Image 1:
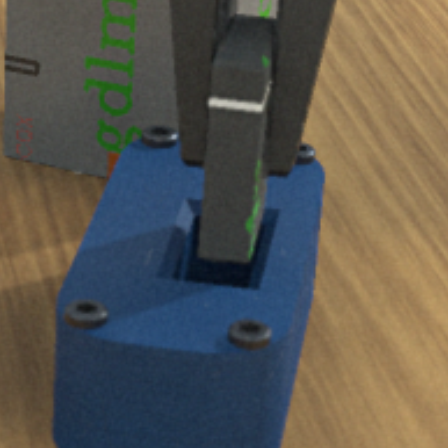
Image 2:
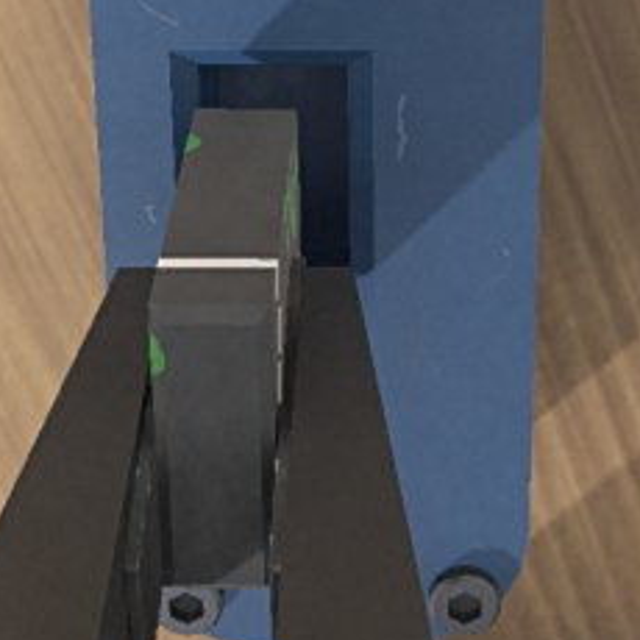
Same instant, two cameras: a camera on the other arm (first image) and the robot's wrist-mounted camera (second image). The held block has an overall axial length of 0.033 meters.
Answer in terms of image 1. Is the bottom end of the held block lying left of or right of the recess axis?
right
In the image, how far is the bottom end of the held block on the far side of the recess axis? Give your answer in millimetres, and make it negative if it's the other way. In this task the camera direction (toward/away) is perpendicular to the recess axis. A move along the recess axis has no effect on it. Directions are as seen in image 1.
0
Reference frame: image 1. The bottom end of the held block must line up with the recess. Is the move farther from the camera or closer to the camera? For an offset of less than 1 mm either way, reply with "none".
none
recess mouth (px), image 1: x=220, y=242
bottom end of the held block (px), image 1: x=232, y=234
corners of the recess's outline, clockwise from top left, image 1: x=194, y=204, x=266, y=213, x=247, y=283, x=170, y=273
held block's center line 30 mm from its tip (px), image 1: x=246, y=55
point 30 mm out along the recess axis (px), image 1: x=233, y=63
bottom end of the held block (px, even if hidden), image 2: x=250, y=228
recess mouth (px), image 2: x=275, y=220
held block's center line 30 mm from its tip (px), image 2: x=218, y=435
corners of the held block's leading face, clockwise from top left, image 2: x=208, y=115, x=285, y=115, x=291, y=337, x=217, y=337
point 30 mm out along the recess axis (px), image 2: x=249, y=422
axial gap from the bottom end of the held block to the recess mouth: 2 mm
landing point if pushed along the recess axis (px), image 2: x=252, y=219
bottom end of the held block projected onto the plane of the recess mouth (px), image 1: x=231, y=244
